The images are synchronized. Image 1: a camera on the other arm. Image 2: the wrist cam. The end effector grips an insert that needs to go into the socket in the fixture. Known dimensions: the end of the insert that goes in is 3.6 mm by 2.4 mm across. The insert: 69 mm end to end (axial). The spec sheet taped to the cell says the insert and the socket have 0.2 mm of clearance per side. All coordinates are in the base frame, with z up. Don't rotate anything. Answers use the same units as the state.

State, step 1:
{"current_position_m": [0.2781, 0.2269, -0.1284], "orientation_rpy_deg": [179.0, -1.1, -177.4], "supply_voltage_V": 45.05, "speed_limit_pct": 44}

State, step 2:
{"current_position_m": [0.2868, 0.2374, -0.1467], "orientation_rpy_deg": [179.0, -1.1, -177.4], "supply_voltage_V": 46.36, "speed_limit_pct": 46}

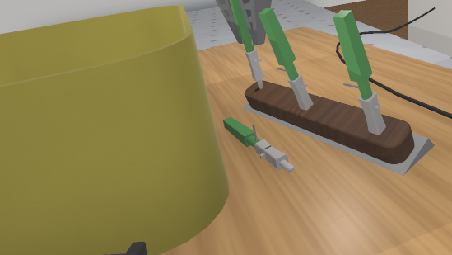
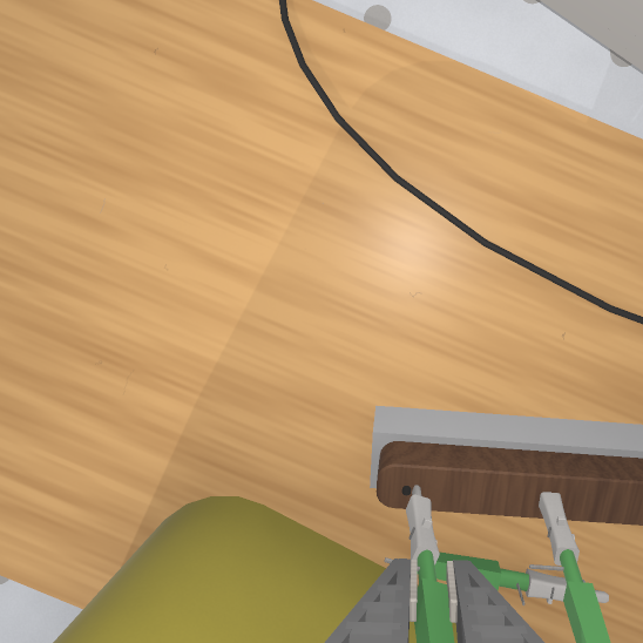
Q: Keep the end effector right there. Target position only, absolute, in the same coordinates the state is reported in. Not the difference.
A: [0.2868, 0.2374, -0.1467]
